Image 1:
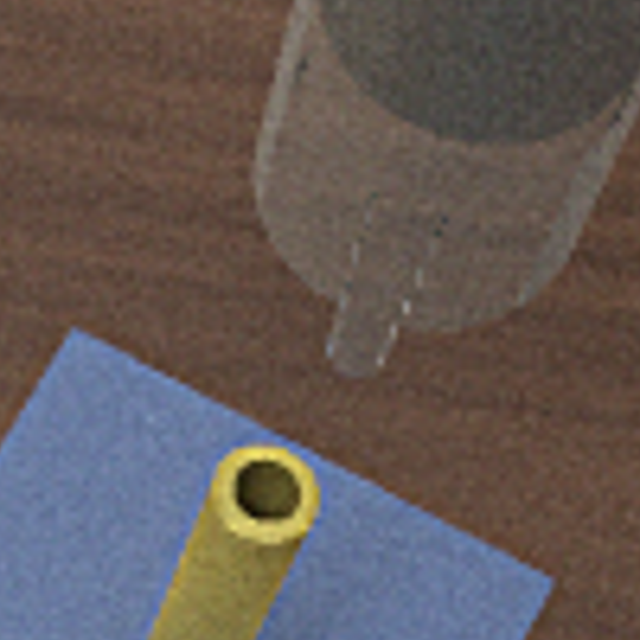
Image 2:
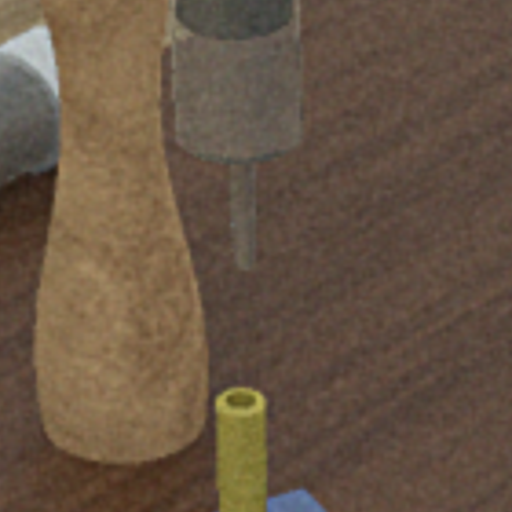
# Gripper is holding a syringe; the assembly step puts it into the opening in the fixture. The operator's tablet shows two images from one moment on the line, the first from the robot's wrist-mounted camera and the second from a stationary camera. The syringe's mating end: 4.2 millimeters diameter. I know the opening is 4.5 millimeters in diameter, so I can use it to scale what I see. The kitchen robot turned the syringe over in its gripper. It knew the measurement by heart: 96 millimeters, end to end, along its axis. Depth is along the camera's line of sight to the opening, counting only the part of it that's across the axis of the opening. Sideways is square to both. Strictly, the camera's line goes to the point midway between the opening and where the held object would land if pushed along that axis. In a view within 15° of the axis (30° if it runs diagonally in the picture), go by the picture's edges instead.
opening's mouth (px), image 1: (266, 491)
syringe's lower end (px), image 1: (356, 352)
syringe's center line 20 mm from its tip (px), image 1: (415, 188)
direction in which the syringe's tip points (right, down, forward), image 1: [0.04, 0.44, 0.90]
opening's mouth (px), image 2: (240, 400)
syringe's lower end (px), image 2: (246, 263)
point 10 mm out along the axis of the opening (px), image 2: (239, 339)
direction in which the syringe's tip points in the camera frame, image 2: [0.00, 0.78, 0.63]
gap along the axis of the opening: 21.7 mm
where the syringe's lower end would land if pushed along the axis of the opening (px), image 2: (248, 396)
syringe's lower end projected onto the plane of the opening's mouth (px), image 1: (289, 495)
